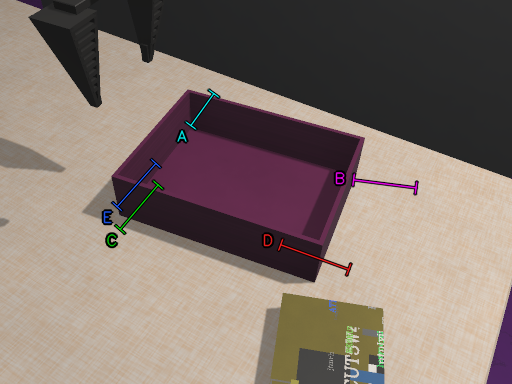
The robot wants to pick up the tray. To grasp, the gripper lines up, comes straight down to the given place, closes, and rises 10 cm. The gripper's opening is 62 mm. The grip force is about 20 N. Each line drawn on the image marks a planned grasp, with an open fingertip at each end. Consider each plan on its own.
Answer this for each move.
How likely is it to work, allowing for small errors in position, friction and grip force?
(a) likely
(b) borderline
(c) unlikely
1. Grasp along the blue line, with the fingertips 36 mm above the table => a
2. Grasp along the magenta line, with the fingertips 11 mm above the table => c
